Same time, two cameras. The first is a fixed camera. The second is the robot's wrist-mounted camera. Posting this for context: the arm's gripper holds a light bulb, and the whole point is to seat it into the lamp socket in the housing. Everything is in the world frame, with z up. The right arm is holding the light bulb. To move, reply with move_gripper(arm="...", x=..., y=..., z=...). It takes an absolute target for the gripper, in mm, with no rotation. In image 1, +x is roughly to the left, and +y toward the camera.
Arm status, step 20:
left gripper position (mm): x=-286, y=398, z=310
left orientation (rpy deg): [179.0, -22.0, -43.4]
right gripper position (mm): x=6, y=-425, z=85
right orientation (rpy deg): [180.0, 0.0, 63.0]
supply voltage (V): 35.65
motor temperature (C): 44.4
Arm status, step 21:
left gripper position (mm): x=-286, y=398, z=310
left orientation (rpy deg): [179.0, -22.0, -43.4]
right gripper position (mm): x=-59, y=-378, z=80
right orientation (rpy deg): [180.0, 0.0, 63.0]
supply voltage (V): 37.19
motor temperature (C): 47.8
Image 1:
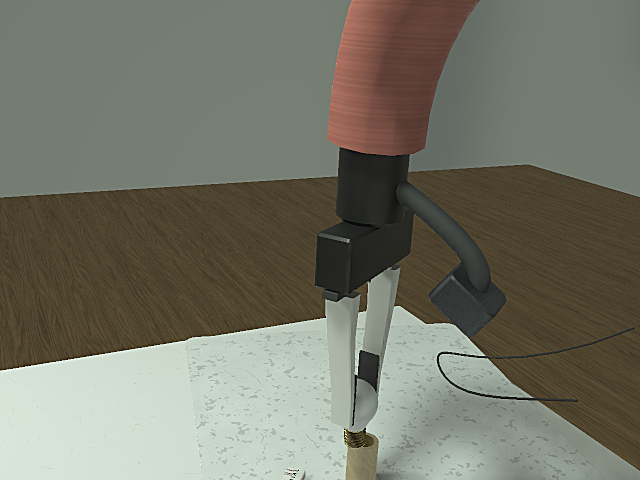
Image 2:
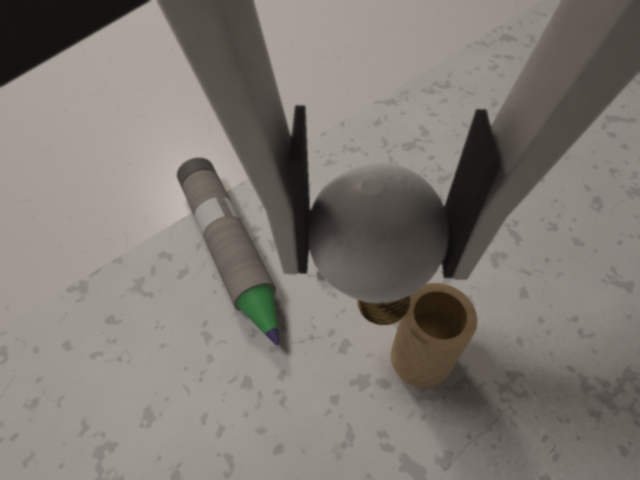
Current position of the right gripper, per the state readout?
x=-59, y=-378, z=80

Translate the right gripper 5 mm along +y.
move_gripper(arm="right", x=-59, y=-373, z=80)

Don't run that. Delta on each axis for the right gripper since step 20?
x=-65, y=47, z=-5
